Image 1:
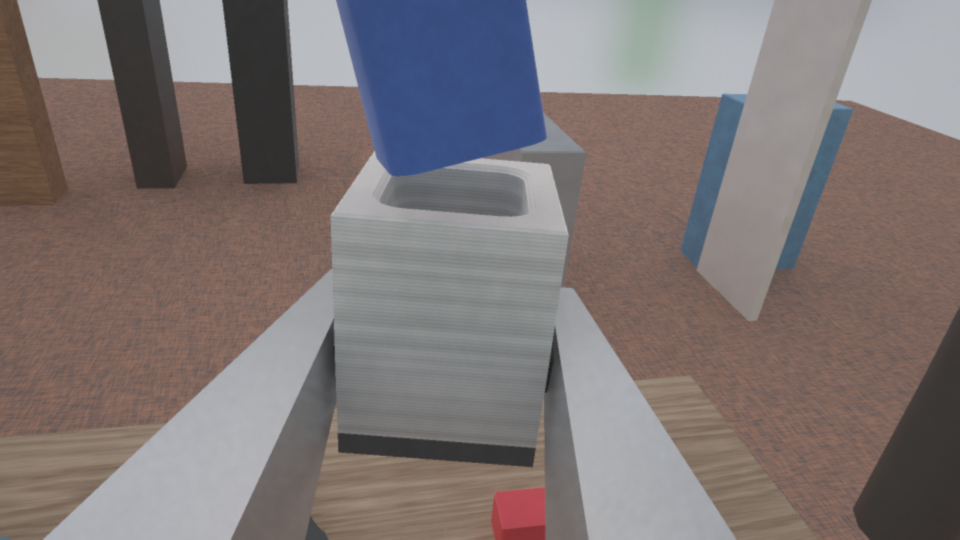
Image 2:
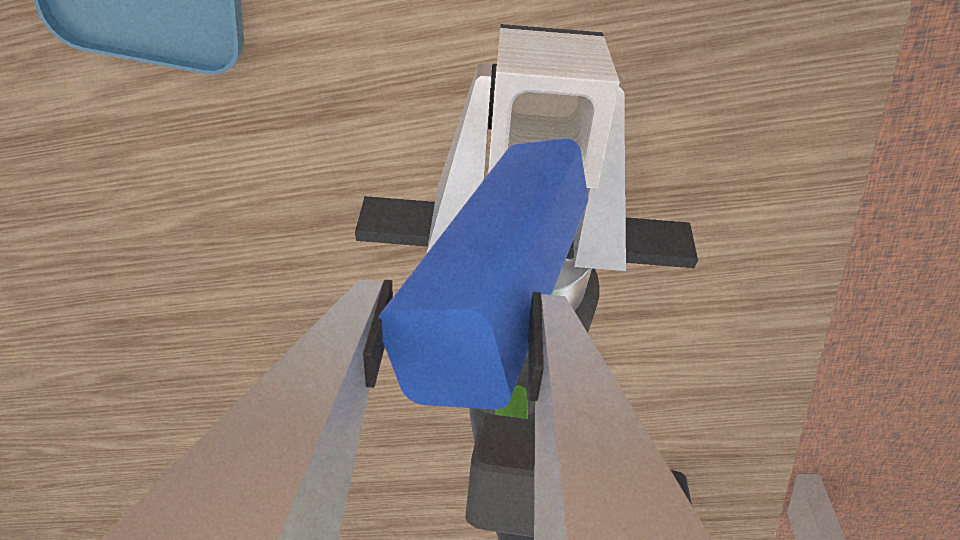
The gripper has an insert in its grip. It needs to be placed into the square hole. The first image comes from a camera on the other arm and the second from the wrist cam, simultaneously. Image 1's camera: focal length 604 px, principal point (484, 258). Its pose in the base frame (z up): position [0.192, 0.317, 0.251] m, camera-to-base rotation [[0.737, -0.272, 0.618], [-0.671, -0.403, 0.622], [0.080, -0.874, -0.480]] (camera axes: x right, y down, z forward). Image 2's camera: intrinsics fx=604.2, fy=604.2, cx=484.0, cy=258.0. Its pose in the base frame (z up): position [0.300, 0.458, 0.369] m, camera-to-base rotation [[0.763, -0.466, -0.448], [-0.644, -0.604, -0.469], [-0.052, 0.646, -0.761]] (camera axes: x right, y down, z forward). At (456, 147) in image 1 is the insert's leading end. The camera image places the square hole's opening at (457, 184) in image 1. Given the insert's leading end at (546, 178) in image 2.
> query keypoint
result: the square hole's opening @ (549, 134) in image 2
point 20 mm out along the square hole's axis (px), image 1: (465, 57)
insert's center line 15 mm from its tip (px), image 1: (434, 38)
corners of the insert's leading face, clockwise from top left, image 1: (373, 154), (503, 123), (556, 139), (394, 180)
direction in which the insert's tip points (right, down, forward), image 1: [0.19, 0.91, 0.36]
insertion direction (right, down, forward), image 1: [-0.08, 0.90, 0.43]
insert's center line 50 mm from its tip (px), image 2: (494, 270)
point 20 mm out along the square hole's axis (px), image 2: (552, 168)
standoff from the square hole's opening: 0.87 cm
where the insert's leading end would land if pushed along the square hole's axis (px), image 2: (545, 163)
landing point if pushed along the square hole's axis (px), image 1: (453, 204)
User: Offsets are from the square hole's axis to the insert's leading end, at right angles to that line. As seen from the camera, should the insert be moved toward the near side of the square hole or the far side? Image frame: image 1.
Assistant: far
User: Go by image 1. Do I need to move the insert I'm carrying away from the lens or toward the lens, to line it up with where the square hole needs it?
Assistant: I need to move it away from the lens.
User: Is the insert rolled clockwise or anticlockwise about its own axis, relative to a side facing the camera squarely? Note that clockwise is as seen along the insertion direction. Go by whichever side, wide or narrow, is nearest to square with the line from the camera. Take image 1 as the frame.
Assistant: anticlockwise
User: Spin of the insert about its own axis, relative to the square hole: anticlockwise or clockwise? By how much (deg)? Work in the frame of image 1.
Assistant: anticlockwise, 18°
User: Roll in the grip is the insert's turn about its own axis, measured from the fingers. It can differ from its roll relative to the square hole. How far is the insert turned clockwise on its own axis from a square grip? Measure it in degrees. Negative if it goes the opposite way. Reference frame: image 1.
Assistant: -18
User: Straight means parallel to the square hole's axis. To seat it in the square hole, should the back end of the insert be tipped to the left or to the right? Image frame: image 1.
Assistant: right
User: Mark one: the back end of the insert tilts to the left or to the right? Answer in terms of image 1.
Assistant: left
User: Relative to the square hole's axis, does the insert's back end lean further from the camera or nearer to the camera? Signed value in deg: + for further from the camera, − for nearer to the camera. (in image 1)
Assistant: 5
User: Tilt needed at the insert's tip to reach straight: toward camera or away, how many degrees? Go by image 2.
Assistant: Toward, 7°
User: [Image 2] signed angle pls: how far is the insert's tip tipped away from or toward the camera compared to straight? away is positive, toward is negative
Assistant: +7°
